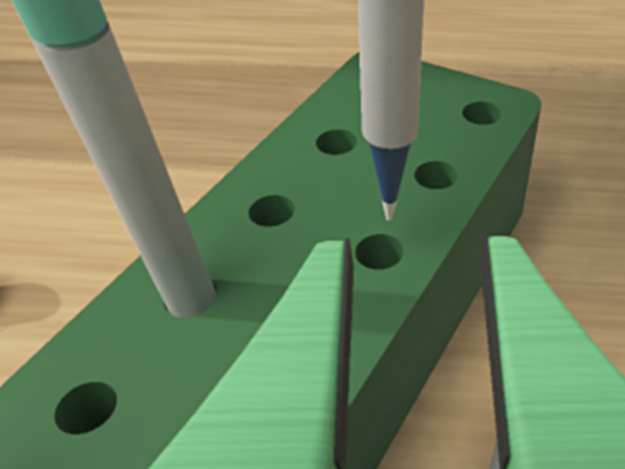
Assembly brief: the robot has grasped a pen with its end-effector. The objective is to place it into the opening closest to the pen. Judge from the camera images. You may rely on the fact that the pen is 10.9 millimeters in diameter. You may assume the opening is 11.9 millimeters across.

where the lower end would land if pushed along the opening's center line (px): [391, 252]
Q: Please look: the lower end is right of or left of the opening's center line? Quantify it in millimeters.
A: right, 3 mm
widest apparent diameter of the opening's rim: 49 px
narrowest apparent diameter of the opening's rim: 36 px
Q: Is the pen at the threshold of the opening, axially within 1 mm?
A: no
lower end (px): [389, 218]
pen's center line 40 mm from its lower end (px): [390, 59]
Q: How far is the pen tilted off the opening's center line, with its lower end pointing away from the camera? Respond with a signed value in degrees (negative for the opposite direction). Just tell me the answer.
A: 1
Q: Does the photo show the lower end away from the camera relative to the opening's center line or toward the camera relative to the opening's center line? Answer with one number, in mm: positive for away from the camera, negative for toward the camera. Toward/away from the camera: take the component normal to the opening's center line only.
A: -1
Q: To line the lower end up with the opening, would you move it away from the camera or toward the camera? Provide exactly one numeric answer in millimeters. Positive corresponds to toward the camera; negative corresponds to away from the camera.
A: -1
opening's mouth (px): [379, 251]
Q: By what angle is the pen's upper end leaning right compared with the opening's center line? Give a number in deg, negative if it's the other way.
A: 2
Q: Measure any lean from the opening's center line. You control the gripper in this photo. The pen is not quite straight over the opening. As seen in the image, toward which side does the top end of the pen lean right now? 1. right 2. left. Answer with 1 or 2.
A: 1
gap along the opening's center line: 11 mm
